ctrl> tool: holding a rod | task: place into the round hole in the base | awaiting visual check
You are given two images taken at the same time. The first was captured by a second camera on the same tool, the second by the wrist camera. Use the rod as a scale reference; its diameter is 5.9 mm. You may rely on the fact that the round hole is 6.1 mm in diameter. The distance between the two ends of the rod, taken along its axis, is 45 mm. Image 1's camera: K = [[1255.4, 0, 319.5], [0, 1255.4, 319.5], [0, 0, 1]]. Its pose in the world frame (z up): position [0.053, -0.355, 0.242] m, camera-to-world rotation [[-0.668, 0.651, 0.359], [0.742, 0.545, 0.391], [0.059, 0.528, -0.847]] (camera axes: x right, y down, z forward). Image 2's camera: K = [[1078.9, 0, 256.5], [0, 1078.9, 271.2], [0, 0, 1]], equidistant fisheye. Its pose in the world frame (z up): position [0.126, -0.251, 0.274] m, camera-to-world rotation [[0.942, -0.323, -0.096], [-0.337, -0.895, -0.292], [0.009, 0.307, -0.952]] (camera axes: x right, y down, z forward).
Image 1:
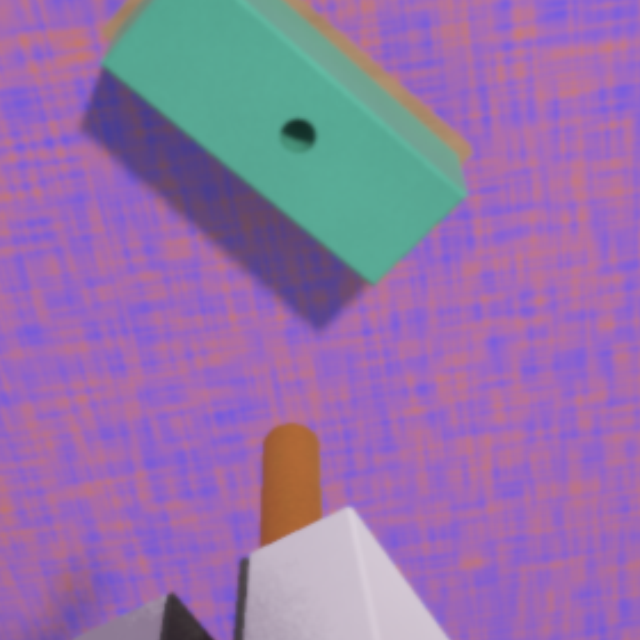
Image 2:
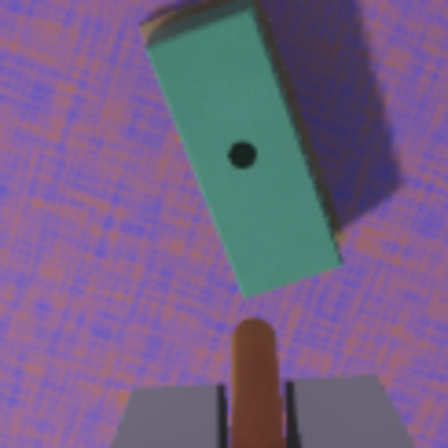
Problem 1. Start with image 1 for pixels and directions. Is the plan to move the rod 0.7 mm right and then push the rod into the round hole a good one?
No. That move goes the wrong way. Shift the rod 0.7 mm left. Then push it straight in.
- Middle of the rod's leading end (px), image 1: (291, 446)
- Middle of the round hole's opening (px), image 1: (298, 135)
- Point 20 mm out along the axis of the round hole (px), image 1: (296, 183)
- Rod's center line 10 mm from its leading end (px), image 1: (291, 507)
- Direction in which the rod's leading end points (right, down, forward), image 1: [-0.02, -0.49, 0.87]
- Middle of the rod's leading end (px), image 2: (254, 338)
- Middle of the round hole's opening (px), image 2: (242, 155)
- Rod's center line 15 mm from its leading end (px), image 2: (256, 390)
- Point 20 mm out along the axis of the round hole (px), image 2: (245, 183)
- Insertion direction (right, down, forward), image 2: [-0.04, -0.38, 0.93]
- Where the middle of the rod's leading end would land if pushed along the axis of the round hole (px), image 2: (240, 153)
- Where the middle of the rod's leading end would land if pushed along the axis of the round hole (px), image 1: (302, 136)
